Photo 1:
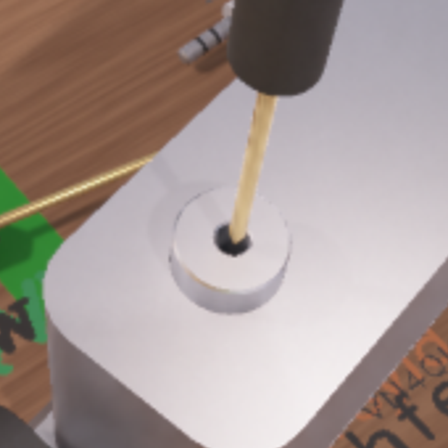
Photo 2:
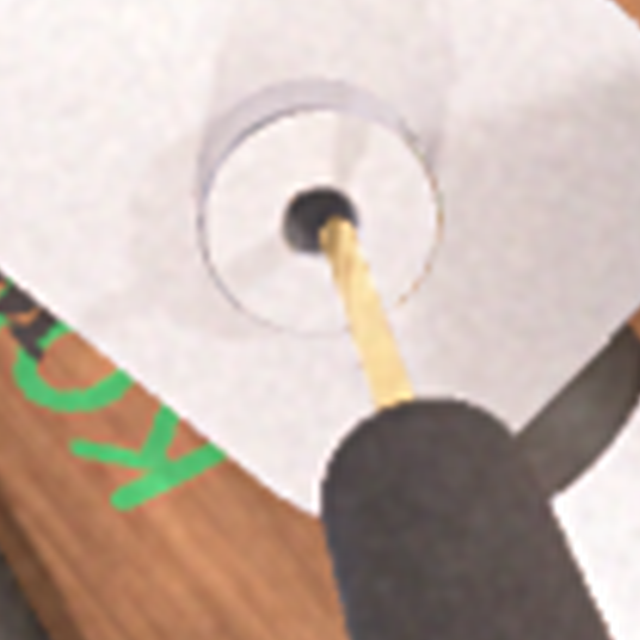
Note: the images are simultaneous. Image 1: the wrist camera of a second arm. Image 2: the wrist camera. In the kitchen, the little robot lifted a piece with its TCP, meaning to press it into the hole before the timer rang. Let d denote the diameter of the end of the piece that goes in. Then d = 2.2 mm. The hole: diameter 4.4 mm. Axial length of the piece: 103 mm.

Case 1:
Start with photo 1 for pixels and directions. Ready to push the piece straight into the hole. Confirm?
Yes. It's lined up and straight, so push it straight in.
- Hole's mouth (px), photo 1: (233, 238)
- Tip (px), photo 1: (235, 243)
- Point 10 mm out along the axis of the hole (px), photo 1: (241, 200)
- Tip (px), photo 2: (332, 220)
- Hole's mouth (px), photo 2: (320, 223)
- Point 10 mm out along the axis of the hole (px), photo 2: (338, 277)
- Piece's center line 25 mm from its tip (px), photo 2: (383, 369)
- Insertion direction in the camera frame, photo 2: [-0.02, -0.29, 0.96]
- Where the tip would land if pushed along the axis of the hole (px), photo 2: (332, 220)
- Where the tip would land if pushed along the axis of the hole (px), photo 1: (235, 243)
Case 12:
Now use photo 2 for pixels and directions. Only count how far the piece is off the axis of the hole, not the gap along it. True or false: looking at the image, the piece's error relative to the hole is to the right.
True
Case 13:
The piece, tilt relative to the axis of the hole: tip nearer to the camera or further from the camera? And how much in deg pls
0 deg
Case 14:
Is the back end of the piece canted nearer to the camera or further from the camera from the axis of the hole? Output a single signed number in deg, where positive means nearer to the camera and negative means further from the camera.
0
